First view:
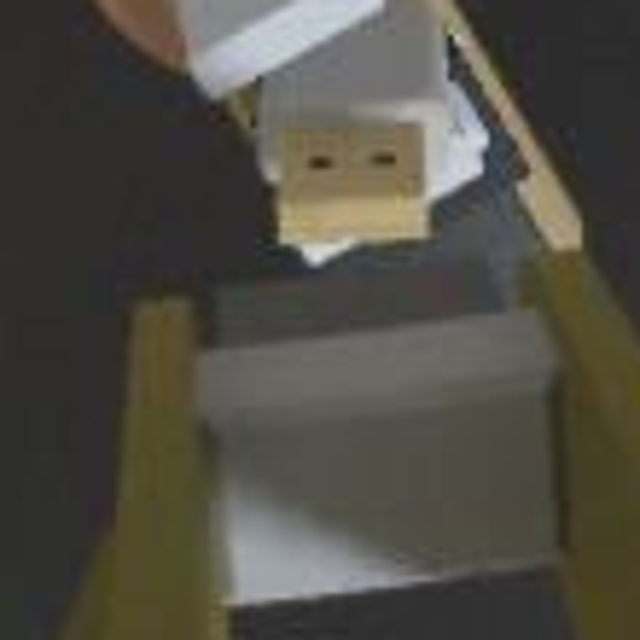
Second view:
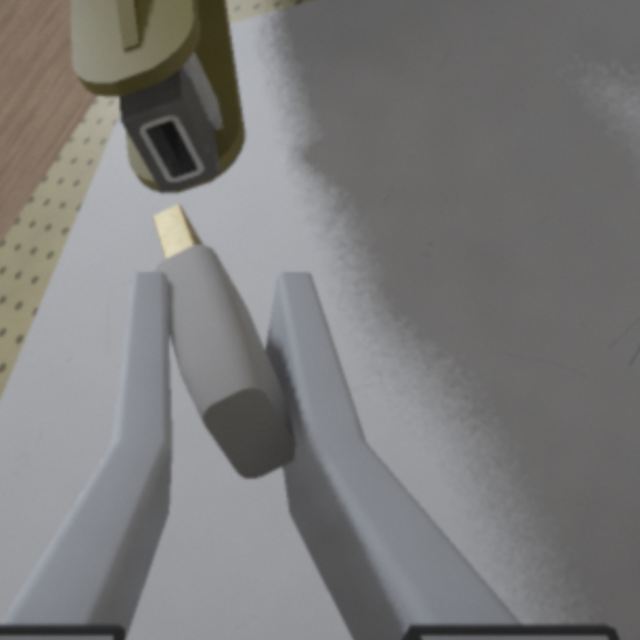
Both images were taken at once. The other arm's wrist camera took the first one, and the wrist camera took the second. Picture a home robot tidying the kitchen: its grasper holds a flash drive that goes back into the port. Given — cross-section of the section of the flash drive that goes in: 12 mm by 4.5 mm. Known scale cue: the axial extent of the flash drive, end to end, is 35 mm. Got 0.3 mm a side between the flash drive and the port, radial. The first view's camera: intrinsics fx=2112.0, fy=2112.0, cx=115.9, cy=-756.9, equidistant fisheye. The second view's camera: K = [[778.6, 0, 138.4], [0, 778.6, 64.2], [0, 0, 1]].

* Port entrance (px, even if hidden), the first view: (357, 340)
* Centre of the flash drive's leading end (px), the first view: (352, 221)
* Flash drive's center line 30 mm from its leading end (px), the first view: (356, 48)
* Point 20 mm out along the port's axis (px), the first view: (336, 238)
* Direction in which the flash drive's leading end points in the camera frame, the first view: [-0.11, 0.12, -0.99]
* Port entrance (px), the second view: (172, 149)
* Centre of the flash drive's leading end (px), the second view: (182, 237)
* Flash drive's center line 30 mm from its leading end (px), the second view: (238, 398)
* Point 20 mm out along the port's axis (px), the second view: (181, 237)
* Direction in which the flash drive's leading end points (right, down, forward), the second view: [-0.16, -0.41, 0.90]
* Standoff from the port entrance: 21.7 mm
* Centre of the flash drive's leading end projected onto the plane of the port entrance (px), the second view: (172, 142)
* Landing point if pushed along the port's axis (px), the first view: (378, 329)
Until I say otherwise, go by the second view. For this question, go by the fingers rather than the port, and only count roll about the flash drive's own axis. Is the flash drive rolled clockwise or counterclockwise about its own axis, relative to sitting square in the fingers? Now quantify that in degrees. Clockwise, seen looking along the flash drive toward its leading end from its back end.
Counterclockwise, 26°
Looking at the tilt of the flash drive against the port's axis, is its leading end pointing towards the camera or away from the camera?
Away
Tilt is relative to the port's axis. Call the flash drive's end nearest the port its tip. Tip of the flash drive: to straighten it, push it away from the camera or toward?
Toward
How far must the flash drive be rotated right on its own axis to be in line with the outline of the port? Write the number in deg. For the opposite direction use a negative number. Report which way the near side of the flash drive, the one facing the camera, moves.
2
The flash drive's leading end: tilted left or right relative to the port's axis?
Left
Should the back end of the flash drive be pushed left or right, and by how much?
Left, 8°
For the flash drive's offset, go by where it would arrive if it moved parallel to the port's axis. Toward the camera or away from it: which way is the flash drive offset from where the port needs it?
Toward
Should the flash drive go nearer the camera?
No
